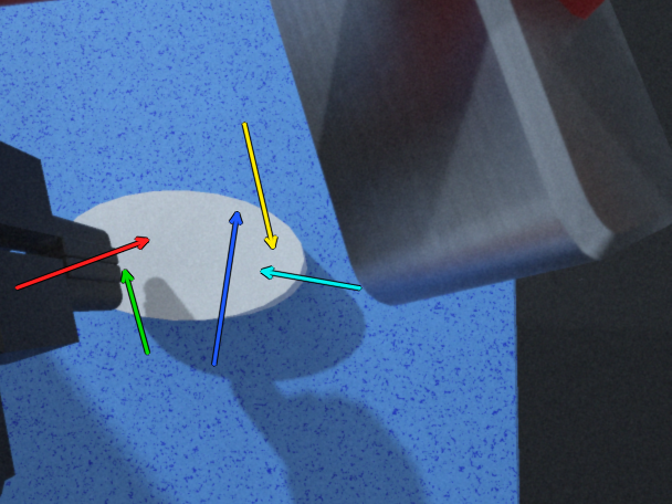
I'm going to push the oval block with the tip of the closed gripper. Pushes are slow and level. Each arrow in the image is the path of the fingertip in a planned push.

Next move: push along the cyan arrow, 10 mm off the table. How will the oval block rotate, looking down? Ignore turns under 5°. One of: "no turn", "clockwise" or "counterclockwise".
no turn
